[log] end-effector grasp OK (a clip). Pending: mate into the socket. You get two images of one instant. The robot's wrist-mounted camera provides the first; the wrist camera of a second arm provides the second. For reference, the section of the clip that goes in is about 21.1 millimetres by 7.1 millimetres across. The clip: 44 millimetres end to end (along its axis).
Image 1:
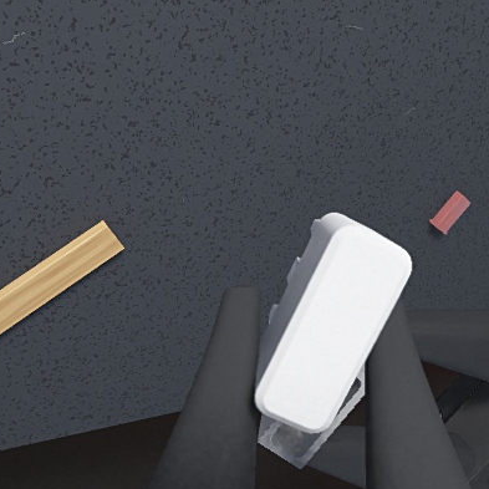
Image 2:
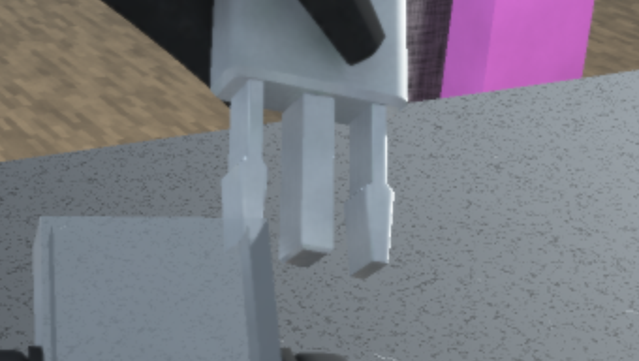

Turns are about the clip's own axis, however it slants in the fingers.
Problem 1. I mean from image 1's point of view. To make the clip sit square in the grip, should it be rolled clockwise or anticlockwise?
Anticlockwise

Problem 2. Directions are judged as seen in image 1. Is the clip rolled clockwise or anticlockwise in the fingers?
Clockwise
